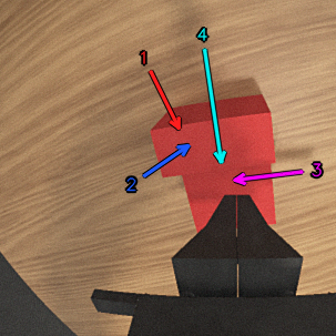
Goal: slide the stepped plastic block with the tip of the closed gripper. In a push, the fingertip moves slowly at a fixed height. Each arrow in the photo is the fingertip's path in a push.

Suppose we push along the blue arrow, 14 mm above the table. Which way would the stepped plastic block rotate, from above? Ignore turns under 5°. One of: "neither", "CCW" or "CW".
CW
